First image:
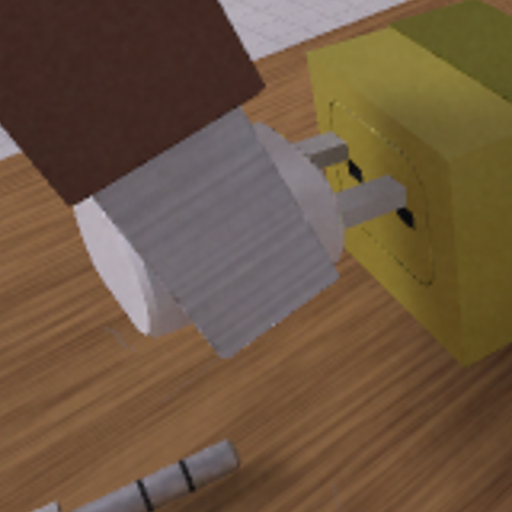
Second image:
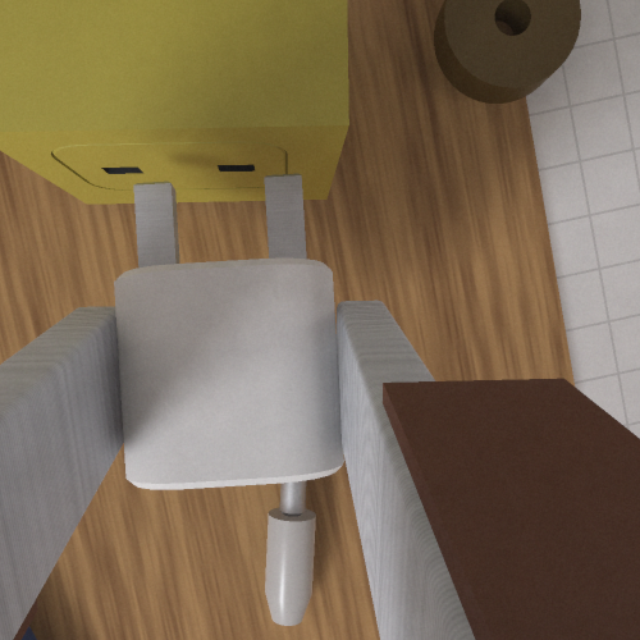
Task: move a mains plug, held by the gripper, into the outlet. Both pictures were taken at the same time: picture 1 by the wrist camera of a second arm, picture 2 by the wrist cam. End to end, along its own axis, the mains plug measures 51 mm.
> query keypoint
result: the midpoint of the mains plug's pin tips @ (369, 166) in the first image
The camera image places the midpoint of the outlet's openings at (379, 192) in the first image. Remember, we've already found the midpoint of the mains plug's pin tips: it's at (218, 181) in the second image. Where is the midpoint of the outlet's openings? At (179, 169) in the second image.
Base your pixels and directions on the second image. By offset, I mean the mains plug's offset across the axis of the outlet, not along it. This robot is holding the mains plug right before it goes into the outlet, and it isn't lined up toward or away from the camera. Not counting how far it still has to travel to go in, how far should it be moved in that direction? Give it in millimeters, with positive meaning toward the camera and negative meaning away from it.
-15.0 mm

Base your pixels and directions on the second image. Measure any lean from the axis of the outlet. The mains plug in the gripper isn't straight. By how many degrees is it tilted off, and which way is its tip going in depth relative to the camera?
4.3°, tip away from the camera

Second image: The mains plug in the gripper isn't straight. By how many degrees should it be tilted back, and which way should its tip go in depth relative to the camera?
4.3°, tip toward the camera

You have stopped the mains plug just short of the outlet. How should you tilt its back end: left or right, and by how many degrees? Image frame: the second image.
Left, 1.6°

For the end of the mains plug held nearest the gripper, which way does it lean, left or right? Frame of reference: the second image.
right

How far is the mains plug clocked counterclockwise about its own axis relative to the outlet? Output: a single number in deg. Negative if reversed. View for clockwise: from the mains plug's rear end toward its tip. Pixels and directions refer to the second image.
+0.1
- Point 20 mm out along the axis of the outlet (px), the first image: (294, 227)
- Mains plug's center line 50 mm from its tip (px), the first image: (111, 255)
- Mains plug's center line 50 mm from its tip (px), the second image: (236, 471)
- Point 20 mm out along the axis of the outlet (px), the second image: (183, 273)
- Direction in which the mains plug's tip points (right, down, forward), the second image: [-0.06, -1.00, 0.00]
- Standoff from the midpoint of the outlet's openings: 5.7 mm
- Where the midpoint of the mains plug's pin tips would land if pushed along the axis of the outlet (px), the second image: (217, 146)
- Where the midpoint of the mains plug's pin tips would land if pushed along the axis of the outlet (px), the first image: (394, 156)
